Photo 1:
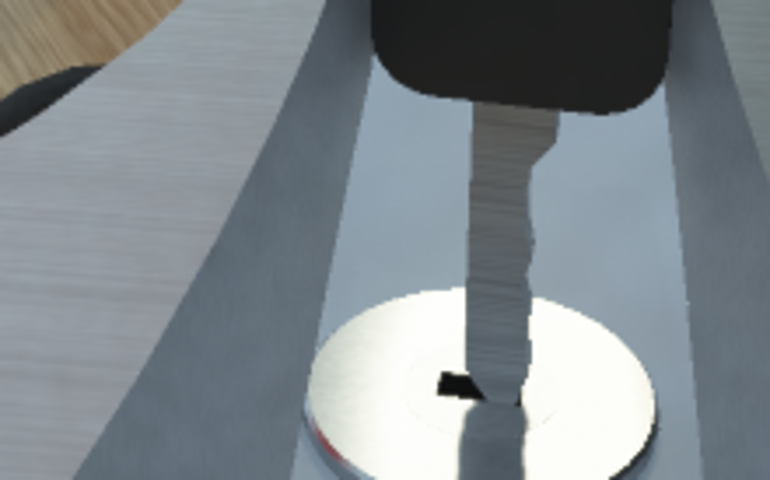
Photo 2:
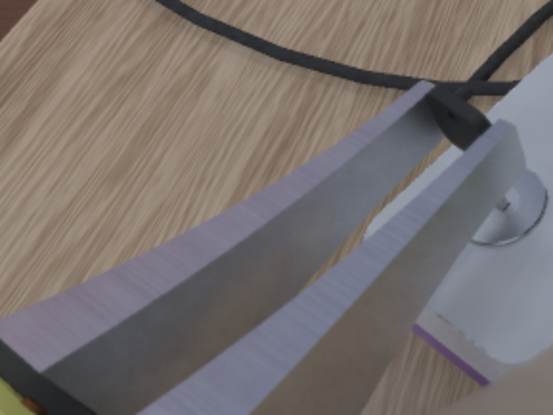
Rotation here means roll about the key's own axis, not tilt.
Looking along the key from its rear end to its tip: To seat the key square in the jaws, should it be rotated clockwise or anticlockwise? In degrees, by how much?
6 deg anticlockwise
